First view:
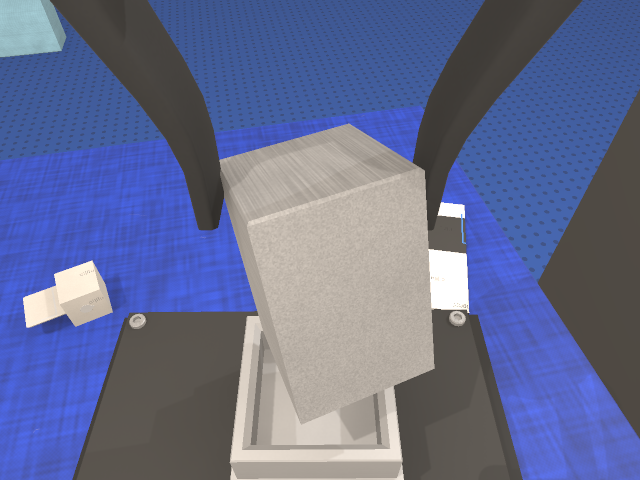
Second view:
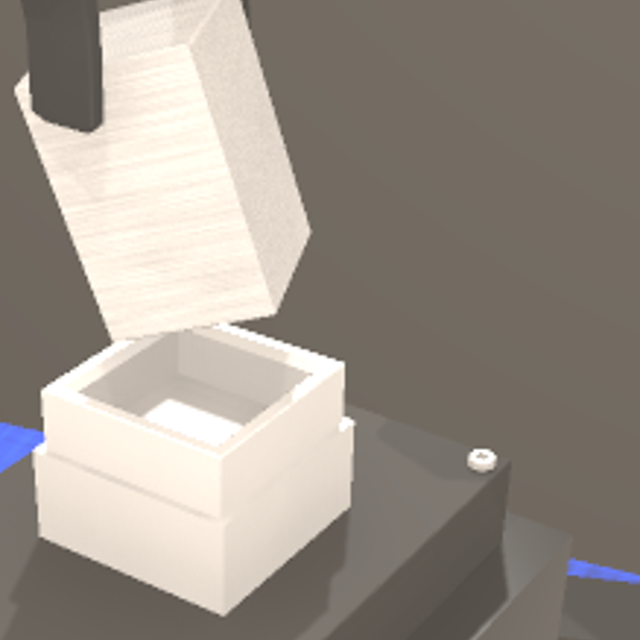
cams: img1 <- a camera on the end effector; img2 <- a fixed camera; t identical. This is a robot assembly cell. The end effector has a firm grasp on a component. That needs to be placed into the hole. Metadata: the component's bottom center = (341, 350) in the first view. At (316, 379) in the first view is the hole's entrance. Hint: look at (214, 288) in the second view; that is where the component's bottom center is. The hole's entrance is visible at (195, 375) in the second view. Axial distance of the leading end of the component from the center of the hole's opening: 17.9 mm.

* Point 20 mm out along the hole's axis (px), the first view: (314, 346)
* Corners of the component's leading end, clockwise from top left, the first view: (266, 333), (371, 294), (431, 369), (303, 423)
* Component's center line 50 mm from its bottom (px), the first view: (313, 193)
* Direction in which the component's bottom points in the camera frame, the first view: [0.16, 0.85, 0.51]
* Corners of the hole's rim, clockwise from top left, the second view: (74, 386), (177, 319), (313, 365), (215, 438)
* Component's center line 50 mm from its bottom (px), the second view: (138, 66)
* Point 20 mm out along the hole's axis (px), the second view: (194, 292)
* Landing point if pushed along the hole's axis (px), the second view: (215, 361)
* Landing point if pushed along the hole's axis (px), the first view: (340, 379)

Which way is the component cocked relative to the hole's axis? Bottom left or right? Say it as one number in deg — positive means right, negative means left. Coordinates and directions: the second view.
18

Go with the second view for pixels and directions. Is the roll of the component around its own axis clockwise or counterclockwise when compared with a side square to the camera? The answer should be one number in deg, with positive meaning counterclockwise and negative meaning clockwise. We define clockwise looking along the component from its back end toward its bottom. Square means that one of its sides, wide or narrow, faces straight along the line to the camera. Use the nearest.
-22

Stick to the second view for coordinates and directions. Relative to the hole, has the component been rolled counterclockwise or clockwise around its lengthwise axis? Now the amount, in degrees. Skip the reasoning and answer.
Counterclockwise, 21°

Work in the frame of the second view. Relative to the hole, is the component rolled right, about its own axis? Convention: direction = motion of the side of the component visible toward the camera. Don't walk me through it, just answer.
Yes

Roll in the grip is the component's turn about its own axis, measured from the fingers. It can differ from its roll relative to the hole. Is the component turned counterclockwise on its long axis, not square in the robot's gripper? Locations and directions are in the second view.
Yes

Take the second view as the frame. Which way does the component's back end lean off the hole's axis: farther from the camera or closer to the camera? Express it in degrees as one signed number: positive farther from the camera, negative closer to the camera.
2

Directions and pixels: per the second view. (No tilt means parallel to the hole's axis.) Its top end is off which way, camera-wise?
Away from the camera.

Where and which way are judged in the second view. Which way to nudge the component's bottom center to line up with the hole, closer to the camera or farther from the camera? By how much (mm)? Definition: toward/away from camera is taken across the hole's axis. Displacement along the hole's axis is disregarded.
Closer, 6 mm

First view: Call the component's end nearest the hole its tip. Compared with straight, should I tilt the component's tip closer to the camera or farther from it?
Farther from the camera.

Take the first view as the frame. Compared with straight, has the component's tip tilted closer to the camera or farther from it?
Closer to the camera.
